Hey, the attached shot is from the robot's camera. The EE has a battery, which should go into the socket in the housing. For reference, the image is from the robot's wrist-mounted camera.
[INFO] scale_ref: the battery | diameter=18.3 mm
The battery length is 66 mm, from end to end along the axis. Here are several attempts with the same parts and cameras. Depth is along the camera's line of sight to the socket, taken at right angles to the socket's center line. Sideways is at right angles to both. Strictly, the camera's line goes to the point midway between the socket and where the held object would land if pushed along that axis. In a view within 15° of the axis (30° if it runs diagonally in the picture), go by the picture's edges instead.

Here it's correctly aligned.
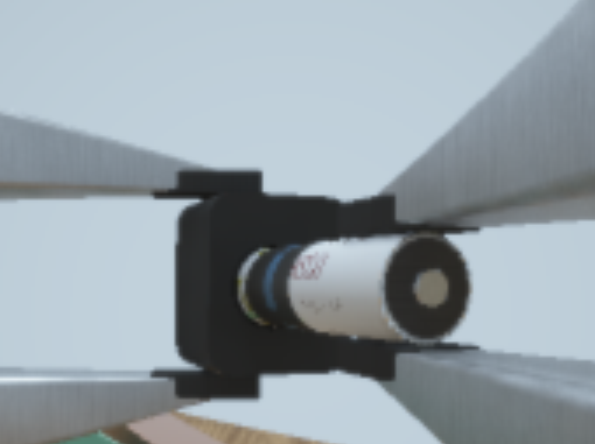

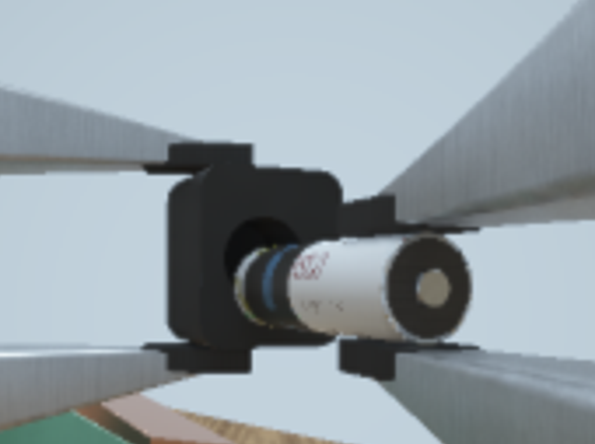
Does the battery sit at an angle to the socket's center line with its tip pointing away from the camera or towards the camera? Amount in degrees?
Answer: 0.0°
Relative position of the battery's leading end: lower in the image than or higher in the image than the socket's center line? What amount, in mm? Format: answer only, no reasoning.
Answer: Lower, 6.5 mm
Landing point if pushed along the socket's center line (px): (270, 286)
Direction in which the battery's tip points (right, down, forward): [-0.42, -0.03, 0.91]

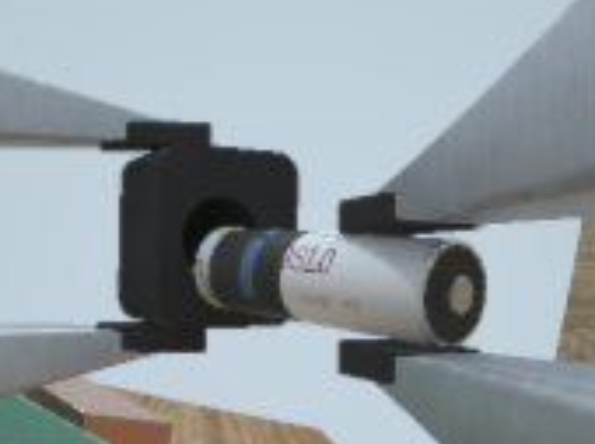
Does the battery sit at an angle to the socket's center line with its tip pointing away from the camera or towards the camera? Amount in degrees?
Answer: Towards, 9.1°
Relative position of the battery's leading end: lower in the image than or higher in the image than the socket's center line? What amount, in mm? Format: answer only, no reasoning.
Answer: Lower, 6.6 mm
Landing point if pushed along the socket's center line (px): (215, 267)
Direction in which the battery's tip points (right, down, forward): [-0.64, -0.11, 0.76]

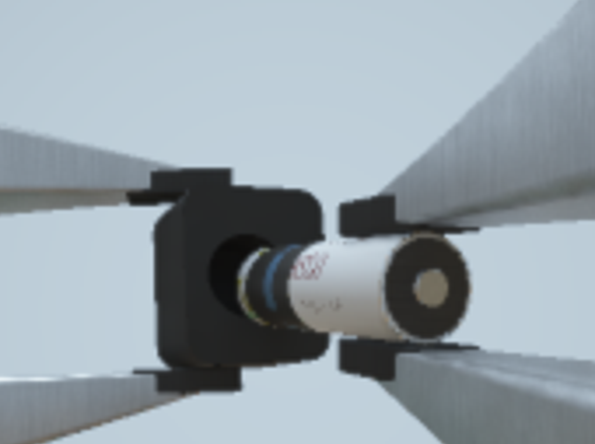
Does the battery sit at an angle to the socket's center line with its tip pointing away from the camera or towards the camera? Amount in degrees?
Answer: Away, 3.4°
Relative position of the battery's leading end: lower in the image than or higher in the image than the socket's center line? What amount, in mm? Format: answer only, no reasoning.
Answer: Lower, 4.8 mm
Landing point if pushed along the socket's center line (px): (267, 289)
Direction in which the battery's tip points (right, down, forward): [-0.40, -0.03, 0.91]

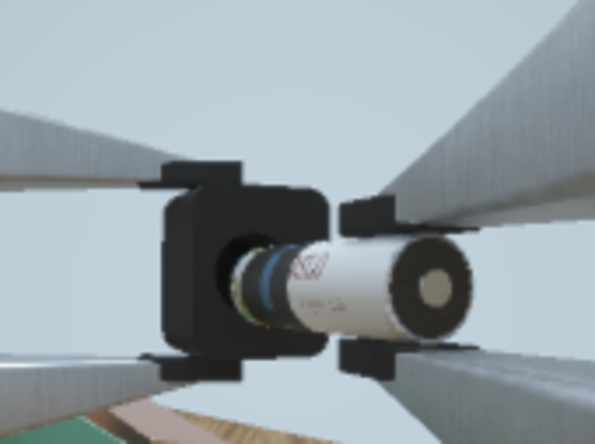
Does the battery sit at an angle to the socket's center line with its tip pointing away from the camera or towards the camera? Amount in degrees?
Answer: Towards, 2.0°
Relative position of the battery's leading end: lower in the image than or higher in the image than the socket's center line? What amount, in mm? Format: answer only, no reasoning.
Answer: Lower, 3.1 mm
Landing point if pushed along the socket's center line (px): (254, 286)
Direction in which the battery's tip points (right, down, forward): [-0.44, -0.03, 0.90]

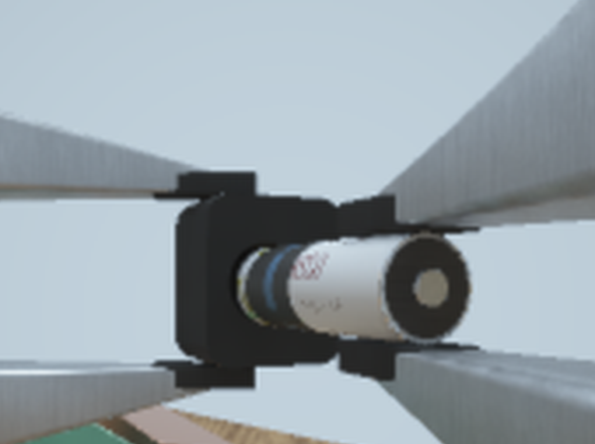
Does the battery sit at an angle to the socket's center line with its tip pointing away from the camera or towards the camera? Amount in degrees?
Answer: 0.0°
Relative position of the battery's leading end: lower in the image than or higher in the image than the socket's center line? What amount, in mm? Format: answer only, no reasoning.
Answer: Lower, 0.9 mm
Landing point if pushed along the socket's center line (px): (256, 286)
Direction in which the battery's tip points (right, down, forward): [-0.40, -0.03, 0.91]

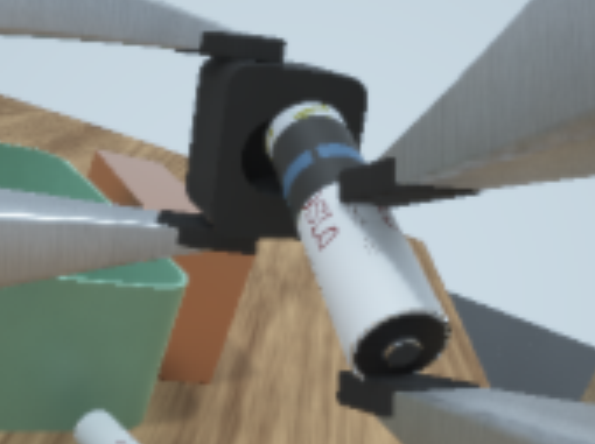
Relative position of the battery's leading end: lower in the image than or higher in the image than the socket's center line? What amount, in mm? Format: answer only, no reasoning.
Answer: Higher, 7.2 mm
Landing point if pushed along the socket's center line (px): (284, 126)
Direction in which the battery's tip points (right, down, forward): [-0.23, -0.70, 0.67]

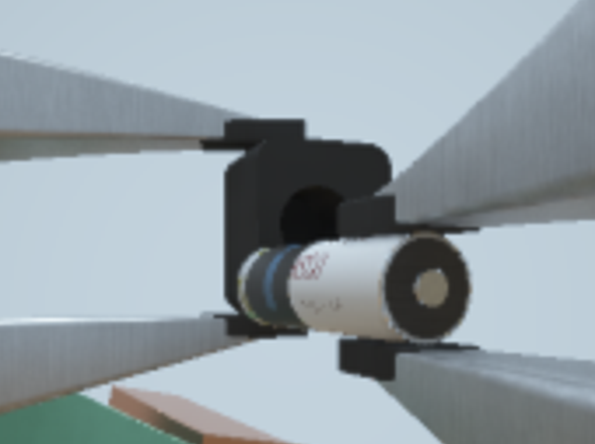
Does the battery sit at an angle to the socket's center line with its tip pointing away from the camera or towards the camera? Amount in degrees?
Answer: Towards, 1.7°
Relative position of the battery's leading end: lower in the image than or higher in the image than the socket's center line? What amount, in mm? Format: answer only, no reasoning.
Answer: Lower, 12.0 mm
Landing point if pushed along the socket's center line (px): (269, 287)
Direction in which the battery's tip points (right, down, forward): [-0.40, -0.03, 0.91]
